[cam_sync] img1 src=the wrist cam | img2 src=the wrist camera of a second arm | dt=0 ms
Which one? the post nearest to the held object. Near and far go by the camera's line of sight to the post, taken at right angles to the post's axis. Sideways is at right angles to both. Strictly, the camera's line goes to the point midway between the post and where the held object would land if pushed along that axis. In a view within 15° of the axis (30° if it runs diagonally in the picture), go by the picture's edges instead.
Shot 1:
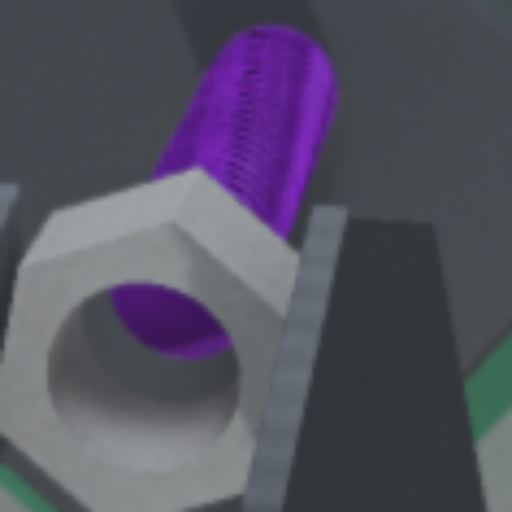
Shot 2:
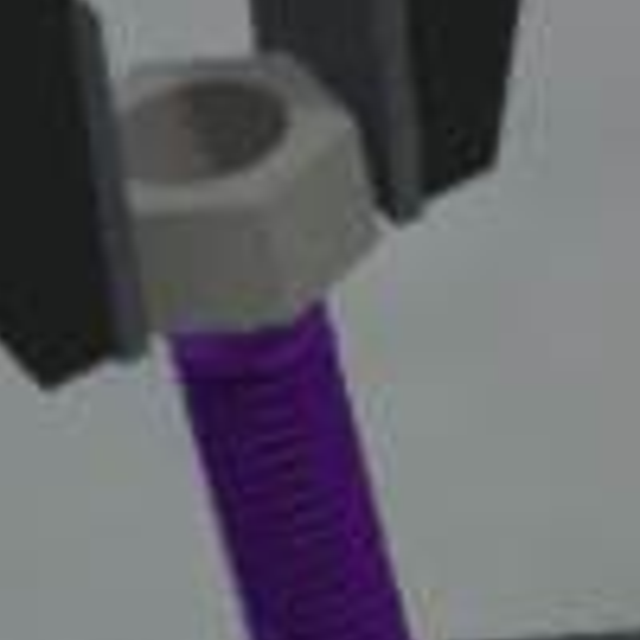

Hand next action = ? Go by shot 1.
It's lined up and straight, so slide it straight on.

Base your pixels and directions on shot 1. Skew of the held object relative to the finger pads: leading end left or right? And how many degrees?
0.0 degrees
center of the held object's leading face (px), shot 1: [171, 314]
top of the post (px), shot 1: [185, 284]
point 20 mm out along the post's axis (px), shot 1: [117, 435]
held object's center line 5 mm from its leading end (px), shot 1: [155, 350]
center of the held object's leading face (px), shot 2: [228, 255]
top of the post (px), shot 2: [244, 317]
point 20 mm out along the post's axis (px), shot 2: [167, 26]
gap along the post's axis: 4 mm
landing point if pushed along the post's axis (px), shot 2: [244, 317]
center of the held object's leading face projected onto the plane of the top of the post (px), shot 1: [185, 284]
